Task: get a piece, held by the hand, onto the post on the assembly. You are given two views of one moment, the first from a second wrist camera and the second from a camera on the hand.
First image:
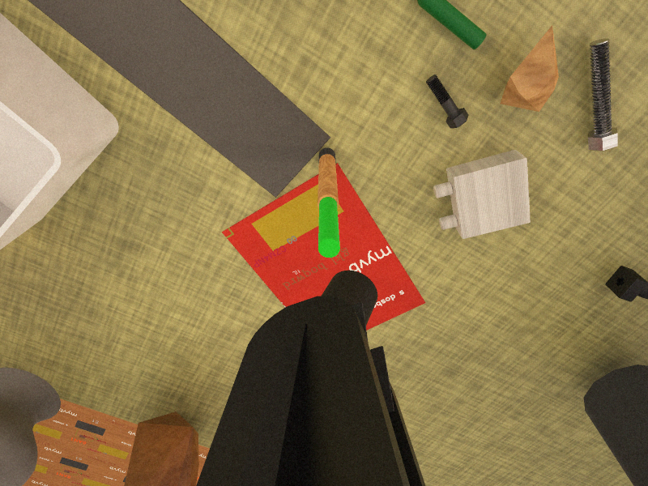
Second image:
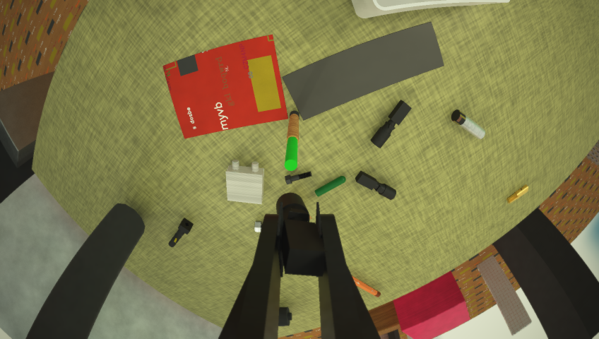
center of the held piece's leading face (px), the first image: (353, 291)
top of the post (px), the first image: (329, 248)
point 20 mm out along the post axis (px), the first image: (329, 283)
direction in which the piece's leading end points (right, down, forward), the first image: [0.36, -0.47, 0.81]
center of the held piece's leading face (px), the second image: (289, 205)
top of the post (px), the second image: (290, 165)
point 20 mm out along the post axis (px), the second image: (289, 184)
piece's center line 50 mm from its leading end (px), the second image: (306, 261)
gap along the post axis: 27.9 mm
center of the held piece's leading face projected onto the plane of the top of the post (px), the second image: (291, 175)
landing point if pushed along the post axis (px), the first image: (348, 240)
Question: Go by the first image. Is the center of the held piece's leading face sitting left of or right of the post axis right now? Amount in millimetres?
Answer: right, 6.5 mm
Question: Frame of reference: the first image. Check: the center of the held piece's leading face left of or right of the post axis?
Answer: right
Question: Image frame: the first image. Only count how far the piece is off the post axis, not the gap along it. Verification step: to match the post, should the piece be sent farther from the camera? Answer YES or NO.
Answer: YES
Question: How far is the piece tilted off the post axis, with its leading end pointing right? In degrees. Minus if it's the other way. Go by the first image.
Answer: 21
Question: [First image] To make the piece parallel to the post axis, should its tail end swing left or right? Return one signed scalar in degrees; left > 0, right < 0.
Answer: -21
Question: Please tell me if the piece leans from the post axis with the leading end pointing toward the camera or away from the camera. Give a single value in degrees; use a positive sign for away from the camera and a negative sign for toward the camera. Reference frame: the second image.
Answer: 20
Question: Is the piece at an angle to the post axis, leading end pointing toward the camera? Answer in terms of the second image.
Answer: no
